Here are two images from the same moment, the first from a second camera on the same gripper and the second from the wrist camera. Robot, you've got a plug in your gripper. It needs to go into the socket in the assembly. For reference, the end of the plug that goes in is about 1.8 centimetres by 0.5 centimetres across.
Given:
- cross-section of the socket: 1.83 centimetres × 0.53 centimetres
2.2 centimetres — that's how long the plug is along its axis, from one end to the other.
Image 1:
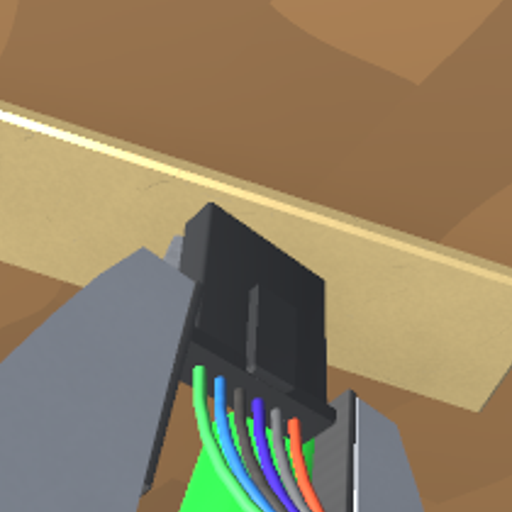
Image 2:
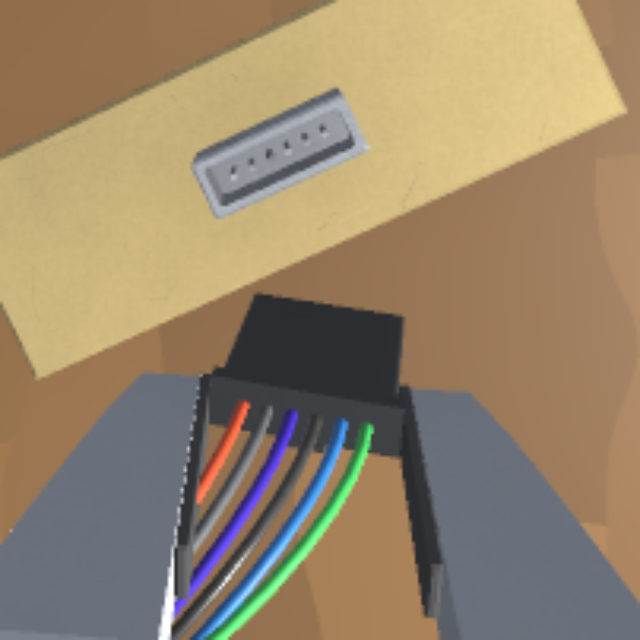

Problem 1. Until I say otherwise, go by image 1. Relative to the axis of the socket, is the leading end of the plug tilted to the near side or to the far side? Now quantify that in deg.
5 degrees to the far side
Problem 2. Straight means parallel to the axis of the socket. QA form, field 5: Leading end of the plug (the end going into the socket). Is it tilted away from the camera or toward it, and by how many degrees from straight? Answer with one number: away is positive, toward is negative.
5°
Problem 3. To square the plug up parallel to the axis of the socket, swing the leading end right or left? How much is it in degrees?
12 degrees right
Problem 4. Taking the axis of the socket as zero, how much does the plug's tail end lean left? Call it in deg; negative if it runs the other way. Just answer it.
-12
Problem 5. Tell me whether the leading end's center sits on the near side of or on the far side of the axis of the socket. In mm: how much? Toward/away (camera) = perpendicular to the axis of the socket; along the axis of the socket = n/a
19.9 mm to the near side
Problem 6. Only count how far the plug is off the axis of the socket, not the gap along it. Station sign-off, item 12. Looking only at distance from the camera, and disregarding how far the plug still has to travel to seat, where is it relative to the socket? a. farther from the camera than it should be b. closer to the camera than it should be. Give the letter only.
b
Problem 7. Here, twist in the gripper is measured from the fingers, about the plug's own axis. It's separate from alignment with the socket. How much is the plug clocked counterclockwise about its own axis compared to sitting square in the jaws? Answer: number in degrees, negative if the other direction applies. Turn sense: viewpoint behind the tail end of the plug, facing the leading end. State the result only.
-2
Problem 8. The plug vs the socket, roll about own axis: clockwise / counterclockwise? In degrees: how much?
31 degrees clockwise
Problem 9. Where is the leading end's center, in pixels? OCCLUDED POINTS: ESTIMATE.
(257, 252)
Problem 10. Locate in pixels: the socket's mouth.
(221, 321)
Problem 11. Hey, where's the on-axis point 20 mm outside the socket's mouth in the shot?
(176, 436)
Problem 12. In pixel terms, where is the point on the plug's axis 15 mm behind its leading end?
(252, 347)
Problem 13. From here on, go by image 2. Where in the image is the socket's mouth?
(279, 157)
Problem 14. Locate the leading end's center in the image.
(327, 322)
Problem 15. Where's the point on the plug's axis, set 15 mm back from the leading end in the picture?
(311, 383)
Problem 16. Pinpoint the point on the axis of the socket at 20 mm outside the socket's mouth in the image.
(281, 186)
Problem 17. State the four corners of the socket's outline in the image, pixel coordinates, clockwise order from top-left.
(202, 169), (338, 106), (356, 145), (221, 208)
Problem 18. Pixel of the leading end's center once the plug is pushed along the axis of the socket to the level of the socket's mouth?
(324, 311)
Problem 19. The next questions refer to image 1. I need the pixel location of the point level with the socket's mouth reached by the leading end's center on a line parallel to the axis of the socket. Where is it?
(266, 228)
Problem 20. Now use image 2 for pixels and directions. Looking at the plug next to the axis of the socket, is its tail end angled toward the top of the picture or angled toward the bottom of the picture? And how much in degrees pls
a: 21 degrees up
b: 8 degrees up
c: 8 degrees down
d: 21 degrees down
c
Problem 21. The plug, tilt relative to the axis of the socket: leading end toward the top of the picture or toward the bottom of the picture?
Up
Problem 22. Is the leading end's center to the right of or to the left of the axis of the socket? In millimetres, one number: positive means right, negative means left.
5.7
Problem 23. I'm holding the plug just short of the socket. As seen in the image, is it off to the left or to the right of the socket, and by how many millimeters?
To the right, 5.7 mm
